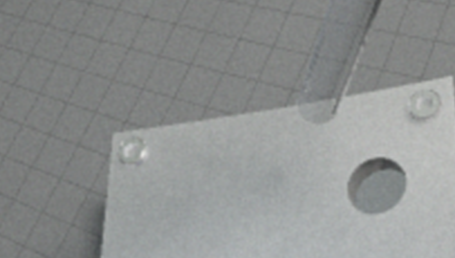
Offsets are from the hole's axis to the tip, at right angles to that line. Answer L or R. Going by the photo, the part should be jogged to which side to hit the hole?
R
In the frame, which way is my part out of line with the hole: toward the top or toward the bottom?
top
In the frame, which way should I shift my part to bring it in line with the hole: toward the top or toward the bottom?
bottom
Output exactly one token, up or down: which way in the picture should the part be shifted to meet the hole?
down
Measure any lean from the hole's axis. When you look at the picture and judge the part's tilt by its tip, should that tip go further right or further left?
The tip should go further right.
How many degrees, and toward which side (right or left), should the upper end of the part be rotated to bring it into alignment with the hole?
26° to the left
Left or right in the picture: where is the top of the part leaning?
Right
